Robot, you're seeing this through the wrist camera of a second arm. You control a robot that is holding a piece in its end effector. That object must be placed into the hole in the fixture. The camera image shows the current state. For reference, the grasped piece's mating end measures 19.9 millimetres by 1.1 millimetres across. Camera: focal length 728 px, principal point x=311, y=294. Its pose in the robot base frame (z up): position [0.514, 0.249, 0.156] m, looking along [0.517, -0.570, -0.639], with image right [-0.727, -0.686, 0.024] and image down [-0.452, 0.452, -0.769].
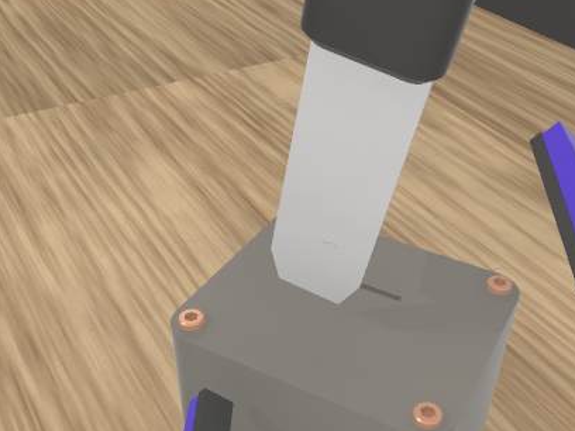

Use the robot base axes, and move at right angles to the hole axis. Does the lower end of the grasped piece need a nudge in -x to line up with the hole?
no
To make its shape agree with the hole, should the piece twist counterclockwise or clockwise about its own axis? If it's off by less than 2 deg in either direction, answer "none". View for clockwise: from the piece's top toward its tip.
clockwise
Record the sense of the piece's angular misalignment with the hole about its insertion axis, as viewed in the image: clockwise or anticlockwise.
anticlockwise
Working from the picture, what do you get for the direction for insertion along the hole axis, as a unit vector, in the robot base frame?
[0.00, 0.00, -1.00]
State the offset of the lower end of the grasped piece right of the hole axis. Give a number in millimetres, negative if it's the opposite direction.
-12
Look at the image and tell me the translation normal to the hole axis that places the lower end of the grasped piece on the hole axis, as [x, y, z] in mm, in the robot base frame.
[2.6, -21.6, 0.0]
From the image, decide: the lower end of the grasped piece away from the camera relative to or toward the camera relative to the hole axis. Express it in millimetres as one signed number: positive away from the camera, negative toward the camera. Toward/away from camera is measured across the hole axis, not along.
-18
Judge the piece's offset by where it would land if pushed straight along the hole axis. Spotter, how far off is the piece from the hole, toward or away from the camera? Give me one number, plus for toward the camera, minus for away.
+18 mm
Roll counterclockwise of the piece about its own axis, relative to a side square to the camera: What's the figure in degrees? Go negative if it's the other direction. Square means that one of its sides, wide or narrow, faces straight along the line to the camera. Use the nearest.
-11
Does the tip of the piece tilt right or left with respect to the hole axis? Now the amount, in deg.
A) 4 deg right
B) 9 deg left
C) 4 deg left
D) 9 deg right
B
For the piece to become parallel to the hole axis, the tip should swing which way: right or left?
right
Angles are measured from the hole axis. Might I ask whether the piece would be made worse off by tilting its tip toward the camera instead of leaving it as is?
No
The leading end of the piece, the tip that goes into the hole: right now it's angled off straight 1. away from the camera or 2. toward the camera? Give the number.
1
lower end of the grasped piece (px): x=309, y=290
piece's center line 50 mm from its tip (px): x=362, y=96
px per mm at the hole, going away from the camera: 2.6
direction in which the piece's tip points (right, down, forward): [-0.17, 0.62, 0.77]
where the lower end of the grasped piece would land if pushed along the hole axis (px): x=307, y=332
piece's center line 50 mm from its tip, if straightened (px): x=315, y=61
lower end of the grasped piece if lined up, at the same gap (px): x=364, y=243
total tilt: 14 deg
